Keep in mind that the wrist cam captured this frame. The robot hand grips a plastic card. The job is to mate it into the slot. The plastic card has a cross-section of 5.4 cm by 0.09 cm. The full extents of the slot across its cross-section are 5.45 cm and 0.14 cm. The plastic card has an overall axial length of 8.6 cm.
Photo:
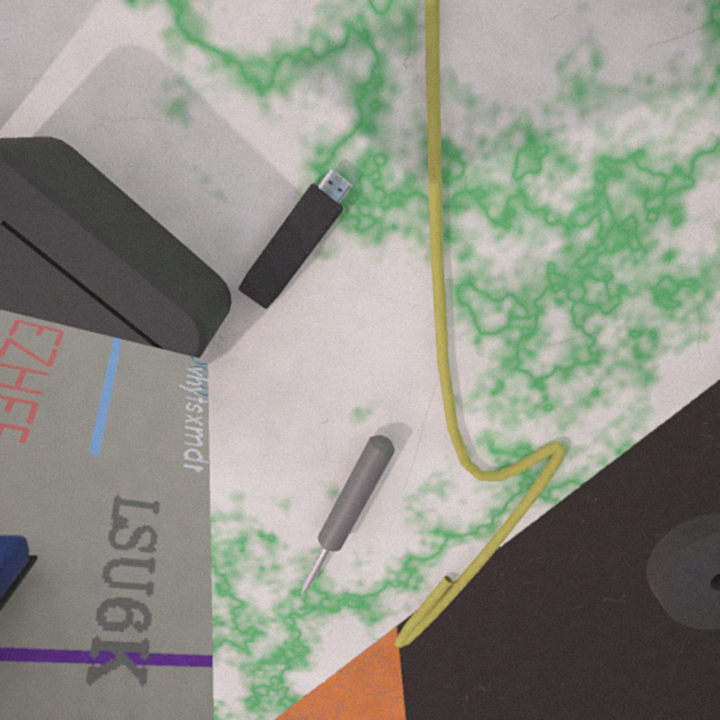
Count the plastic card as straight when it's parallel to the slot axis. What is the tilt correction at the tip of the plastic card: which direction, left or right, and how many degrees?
Right, 11°
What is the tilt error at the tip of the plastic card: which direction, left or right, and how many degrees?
Left, 11°
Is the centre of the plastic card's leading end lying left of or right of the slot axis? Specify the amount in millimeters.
10.5 mm right
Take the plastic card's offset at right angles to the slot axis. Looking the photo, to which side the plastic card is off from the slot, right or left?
Right
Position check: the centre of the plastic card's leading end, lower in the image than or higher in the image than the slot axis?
lower
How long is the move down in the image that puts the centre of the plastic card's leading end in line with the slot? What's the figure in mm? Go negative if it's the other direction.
-1.0
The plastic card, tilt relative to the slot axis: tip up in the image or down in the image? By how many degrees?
14 degrees up
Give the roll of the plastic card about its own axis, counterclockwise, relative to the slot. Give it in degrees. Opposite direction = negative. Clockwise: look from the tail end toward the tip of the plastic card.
20
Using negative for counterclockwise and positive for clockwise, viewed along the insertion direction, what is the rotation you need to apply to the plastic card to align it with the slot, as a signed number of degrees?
+20°
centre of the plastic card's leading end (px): [87, 332]
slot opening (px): [91, 294]
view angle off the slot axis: 27 degrees
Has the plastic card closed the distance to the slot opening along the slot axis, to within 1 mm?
no
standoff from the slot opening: 28.8 mm
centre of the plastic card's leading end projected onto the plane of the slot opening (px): [132, 297]
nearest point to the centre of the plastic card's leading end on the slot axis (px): [39, 328]
